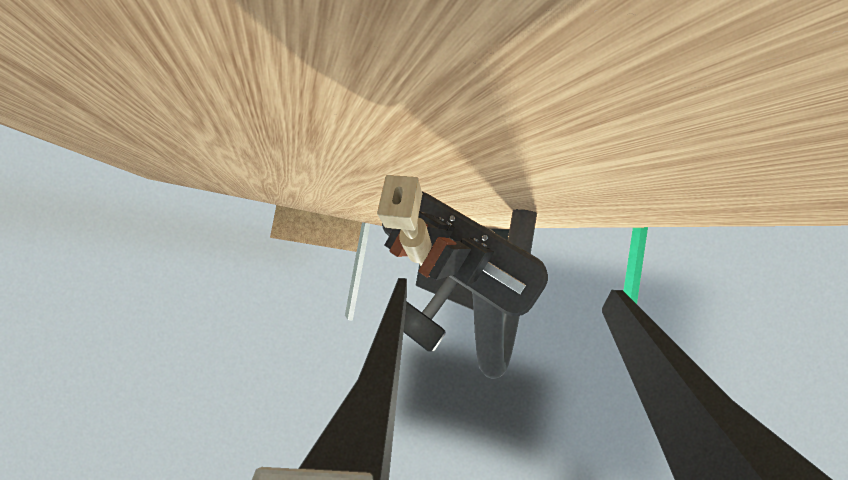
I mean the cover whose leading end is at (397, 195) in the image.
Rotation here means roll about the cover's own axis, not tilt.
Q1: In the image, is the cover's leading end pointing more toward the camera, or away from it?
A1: toward
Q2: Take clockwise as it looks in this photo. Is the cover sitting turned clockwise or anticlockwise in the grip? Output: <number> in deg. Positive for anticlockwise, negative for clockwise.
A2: +27
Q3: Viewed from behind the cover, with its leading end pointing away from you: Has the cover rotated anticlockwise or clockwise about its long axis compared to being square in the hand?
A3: clockwise
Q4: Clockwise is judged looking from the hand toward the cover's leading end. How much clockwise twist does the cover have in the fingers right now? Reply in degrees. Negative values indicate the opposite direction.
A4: +27
